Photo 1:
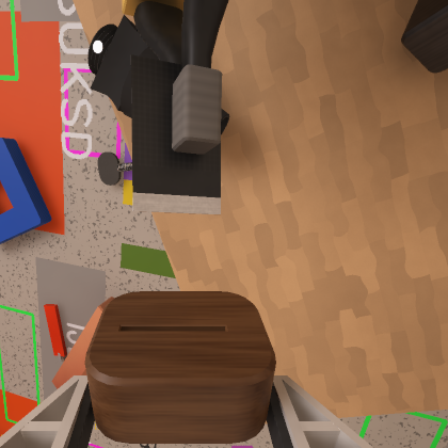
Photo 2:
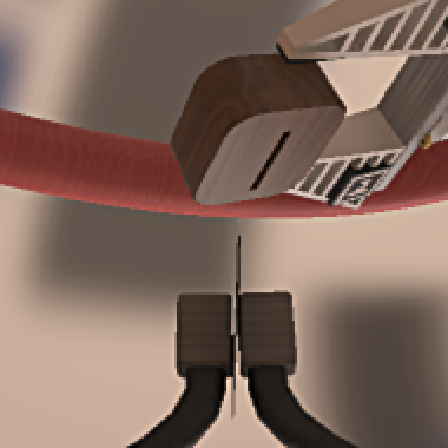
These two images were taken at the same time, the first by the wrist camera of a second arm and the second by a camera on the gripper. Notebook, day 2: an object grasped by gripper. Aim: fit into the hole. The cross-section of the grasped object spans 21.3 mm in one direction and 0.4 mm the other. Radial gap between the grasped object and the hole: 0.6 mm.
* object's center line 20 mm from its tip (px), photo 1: (178, 125)
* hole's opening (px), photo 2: (269, 162)
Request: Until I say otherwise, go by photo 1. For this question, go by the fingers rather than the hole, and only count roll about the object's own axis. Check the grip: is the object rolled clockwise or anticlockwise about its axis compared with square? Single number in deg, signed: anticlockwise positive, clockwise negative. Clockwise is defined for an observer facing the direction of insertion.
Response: 0
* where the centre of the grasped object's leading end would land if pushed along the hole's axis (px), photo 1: (178, 289)
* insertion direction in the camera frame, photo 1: [0.00, 0.89, 0.45]
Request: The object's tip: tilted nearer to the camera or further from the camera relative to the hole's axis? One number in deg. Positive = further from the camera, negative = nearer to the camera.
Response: -25
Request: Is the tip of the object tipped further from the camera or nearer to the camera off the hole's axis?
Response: nearer
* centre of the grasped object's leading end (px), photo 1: (178, 213)
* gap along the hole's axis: 20.3 mm
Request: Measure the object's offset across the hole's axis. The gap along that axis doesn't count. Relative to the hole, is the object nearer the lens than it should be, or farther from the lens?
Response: Farther
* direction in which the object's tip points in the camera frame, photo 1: [0.01, 1.00, 0.04]
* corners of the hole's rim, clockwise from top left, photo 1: (121, 325), (225, 325), (226, 330), (119, 330)
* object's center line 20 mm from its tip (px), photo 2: (235, 335)
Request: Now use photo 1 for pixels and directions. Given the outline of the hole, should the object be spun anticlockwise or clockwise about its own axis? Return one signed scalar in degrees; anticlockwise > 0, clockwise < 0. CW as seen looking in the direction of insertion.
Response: -19
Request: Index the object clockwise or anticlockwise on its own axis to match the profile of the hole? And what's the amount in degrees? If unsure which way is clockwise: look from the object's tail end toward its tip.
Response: 19° clockwise
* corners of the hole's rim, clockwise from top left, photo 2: (284, 132), (291, 131), (256, 189), (250, 190)
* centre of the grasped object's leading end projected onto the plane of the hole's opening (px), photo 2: (204, 168)
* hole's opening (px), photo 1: (173, 327)
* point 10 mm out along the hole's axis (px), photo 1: (172, 286)
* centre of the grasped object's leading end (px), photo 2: (239, 247)
